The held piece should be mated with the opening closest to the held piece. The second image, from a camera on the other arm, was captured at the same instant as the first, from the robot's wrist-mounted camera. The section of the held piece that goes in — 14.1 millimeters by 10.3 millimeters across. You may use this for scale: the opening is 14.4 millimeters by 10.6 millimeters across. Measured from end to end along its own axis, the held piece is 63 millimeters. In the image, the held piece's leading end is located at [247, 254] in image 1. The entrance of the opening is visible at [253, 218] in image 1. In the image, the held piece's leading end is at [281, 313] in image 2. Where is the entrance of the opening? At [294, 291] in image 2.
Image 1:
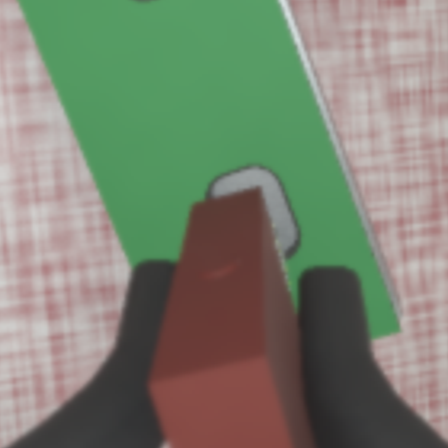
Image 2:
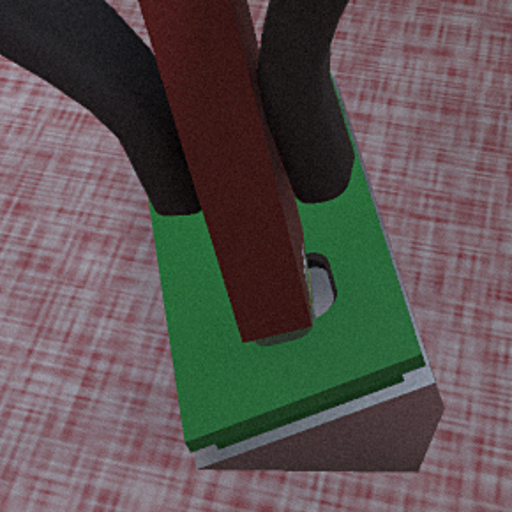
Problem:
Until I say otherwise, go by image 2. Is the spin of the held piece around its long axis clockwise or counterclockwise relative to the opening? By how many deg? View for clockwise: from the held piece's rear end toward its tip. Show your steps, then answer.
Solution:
Across its tip, its midline runs from [249, 321] to [313, 306]
Matched to the opening, that would run from [249, 323] to [313, 304]
So it's rolled about 5° clockwise
Answer: 5° clockwise
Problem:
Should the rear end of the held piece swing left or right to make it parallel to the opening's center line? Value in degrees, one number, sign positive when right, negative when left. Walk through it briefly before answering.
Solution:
Tip at [281, 313]
50 mm back along its center line: [203, 29]
If it were straight, that would be at [160, 48]
The difference has a component of 47.6 px right
At about 8.21 px/mm, that's 47.6 / 8.21 = 5.8 mm
Its rear end leans asin(5.8 / 50) = 7° that way, so its tip points left
Answer: -7
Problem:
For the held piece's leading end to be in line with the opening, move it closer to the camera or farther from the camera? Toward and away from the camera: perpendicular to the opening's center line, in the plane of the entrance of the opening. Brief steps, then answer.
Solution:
Image 2: tip at [281, 313], opening at [294, 291]
Image 1: tip at [247, 254], opening at [253, 218]
Let g be the gap along the axis, d the offset away from image 2's camera, and s the offset to the right in image 2
s ≈ -3.2 mm
In image 2 it looks -2.3 mm out along the axis: 0.77 g + 0.63 d + 0.01 s = -2.3
In image 1 it looks 5.4 mm out along the axis: 0.34 g - 0.66 d - 0.67 s = 5.4
Solving: g = 0.8 mm, d = -4.5 mm
Answer: Farther
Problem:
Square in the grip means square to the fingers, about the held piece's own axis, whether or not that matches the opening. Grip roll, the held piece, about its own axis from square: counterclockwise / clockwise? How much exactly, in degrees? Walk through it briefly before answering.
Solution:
Across its tip, its midline runs from [249, 321] to [313, 306]
Square in the fingers, that would run from [250, 315] to [312, 312]
So it's rolled about 17° counterclockwise
Answer: 17° counterclockwise
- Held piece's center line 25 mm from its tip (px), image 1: [246, 318]
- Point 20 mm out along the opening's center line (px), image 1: [235, 267]
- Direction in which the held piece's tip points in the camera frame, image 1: [0.06, -0.22, 0.97]
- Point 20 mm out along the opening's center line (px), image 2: [252, 195]
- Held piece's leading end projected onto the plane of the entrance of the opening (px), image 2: [282, 317]
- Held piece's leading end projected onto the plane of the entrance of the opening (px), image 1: [248, 252]
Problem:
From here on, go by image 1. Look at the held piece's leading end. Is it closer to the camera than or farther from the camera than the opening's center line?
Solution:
Farther
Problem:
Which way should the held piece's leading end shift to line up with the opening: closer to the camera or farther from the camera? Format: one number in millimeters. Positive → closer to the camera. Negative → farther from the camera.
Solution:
5.4
